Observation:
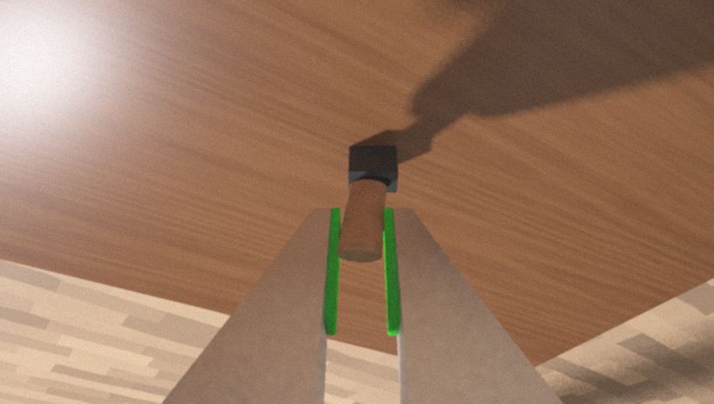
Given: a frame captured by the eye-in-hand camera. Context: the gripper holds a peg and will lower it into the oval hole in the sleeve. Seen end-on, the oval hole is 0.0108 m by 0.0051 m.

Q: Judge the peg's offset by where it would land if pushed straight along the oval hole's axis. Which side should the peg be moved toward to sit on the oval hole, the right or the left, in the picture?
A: right
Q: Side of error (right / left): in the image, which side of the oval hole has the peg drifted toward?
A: Left
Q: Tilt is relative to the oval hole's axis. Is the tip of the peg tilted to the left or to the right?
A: The tip is tilted to the right.
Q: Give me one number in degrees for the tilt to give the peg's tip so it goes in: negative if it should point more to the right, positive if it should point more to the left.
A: +4°
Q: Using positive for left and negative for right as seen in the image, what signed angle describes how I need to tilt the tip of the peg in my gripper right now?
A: 4°
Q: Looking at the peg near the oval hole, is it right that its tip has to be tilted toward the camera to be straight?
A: Yes
